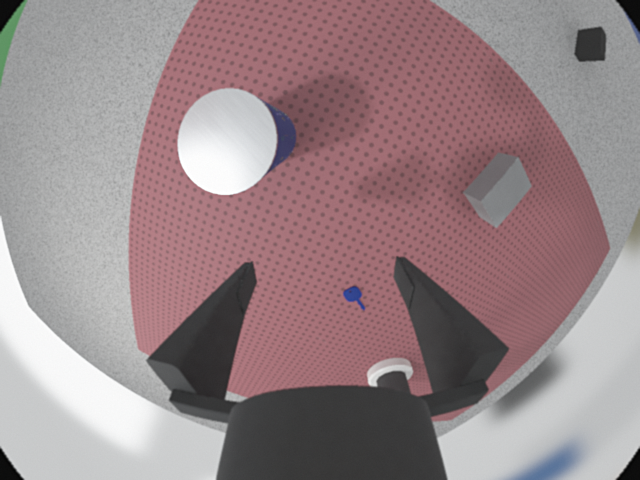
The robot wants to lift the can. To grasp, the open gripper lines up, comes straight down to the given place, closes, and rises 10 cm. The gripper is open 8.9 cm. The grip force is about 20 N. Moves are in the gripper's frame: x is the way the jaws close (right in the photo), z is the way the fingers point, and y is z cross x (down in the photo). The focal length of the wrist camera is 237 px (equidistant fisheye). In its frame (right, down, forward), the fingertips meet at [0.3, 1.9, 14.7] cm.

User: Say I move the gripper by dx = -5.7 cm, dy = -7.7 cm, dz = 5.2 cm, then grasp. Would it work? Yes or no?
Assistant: Yes

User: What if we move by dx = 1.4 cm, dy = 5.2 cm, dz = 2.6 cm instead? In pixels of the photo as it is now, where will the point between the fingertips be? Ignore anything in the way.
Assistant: [342, 304]

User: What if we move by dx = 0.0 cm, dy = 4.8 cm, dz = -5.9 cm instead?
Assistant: [328, 395]
